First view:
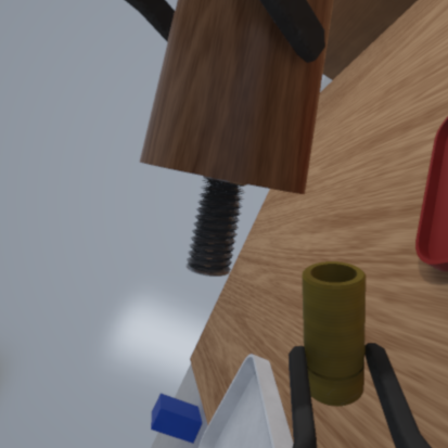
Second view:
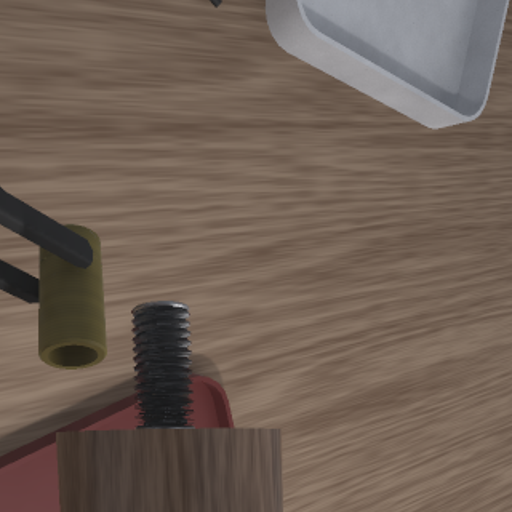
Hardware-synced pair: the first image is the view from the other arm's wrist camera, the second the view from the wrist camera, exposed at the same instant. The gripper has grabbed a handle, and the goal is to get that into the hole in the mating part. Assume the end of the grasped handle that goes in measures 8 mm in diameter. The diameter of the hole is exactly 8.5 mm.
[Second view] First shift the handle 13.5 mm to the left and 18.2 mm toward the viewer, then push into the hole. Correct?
No. That move goes the wrong way. Swing the handle's tail end 2° to the right and 16° toward the viewer, pivoting on its tip. Shift the handle 13.5 mm to the left and 18.2 mm away from the viewer. Then guide it straight in.
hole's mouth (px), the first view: (333, 272)
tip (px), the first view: (207, 269)
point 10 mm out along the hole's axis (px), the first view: (333, 220)
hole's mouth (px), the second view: (73, 356)
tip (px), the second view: (160, 308)
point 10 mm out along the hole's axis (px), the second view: (74, 412)
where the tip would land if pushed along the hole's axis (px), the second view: (158, 293)
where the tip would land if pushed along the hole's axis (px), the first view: (208, 282)

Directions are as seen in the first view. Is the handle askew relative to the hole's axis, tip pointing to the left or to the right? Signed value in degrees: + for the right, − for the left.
-13

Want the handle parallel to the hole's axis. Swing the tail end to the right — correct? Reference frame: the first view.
no
